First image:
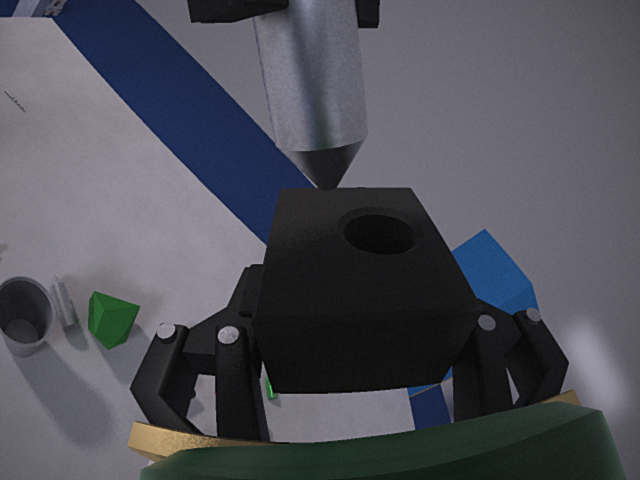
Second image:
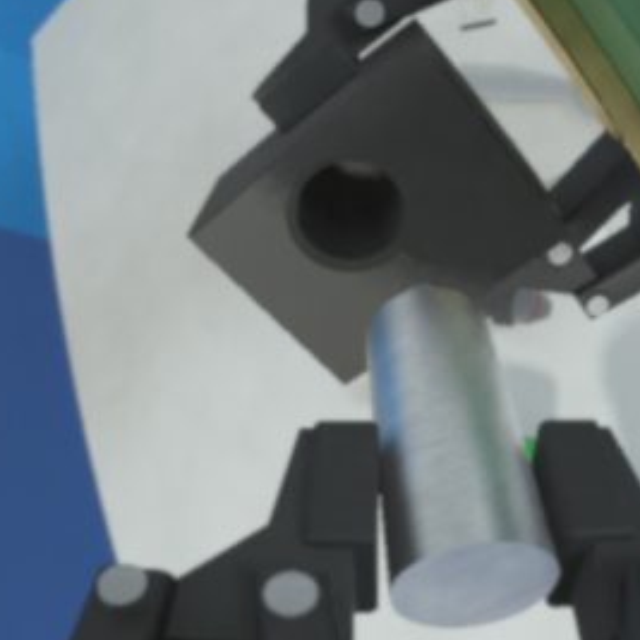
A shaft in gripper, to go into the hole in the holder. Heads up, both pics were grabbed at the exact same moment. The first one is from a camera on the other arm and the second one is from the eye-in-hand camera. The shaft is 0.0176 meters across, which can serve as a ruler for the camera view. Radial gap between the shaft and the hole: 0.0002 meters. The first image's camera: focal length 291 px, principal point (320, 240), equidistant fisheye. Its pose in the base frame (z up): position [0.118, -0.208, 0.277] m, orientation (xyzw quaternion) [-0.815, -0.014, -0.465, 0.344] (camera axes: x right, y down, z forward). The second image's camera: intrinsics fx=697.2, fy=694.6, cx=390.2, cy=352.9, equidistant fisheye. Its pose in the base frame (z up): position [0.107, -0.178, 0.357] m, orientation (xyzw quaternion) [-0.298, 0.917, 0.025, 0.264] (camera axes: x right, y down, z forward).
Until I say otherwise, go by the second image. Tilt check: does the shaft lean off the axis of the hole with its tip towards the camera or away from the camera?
Towards

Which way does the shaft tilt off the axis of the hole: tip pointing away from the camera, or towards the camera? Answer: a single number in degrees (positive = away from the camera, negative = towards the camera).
-5

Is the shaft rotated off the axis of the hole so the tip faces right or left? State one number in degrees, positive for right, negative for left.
-4

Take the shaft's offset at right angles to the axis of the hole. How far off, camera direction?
8 mm too far from the camera.

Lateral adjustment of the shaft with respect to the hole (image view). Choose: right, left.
Left

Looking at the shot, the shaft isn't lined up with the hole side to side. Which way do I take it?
Left

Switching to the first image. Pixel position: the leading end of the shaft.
(328, 186)

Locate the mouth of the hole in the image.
(380, 227)

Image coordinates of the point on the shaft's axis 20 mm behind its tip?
(314, 87)

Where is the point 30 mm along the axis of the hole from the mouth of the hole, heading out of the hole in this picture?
(392, 99)

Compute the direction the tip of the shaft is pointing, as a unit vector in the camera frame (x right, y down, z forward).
[0.13, 0.81, 0.57]

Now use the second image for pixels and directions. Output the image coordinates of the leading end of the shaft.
(418, 294)

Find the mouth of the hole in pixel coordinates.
(349, 216)

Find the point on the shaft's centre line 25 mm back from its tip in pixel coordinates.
(441, 410)

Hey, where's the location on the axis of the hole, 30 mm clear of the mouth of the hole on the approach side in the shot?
(340, 313)

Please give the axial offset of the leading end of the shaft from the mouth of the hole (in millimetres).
12

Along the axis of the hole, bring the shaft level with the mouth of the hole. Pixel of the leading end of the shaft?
(415, 257)

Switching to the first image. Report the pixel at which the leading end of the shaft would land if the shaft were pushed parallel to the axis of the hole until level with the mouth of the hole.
(328, 236)

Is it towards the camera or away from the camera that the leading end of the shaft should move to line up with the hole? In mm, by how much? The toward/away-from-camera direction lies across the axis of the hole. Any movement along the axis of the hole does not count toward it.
5 mm away
